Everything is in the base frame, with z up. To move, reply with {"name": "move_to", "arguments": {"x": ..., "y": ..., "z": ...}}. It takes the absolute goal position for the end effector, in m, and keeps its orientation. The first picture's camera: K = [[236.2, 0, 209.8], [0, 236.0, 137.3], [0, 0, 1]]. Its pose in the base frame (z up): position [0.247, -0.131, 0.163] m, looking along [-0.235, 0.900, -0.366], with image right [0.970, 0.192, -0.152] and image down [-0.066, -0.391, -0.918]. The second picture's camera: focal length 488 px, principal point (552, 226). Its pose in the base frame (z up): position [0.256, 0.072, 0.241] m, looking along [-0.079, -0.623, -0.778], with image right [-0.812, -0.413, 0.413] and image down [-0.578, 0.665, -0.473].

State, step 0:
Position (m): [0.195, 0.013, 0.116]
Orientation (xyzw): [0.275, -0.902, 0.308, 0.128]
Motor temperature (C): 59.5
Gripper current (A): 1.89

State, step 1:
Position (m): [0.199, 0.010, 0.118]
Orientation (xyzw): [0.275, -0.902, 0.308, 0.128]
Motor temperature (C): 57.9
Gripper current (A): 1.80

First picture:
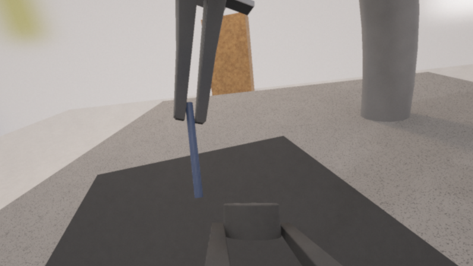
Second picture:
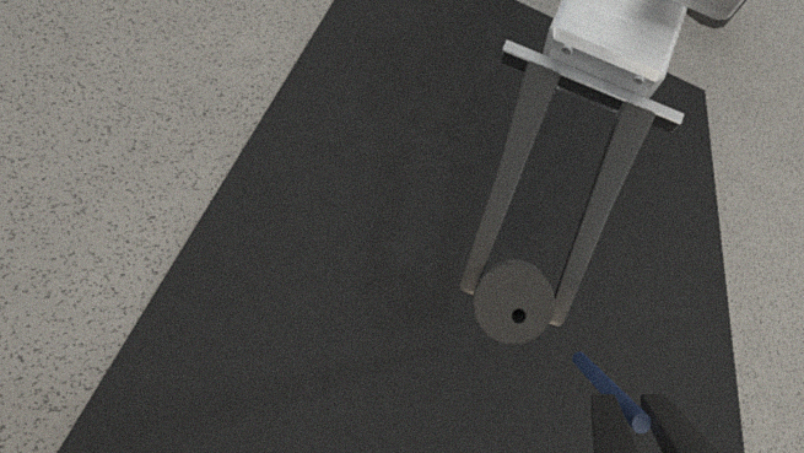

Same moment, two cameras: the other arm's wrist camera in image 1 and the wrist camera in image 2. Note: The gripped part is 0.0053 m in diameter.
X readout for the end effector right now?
0.199 m
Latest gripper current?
1.80 A
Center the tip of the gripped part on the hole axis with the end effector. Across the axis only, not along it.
{"name": "move_to", "arguments": {"x": 0.227, "y": 0.010, "z": 0.118}}
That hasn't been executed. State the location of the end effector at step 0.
[0.195, 0.013, 0.116]
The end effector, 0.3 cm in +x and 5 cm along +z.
{"name": "move_to", "arguments": {"x": 0.202, "y": 0.010, "z": 0.168}}
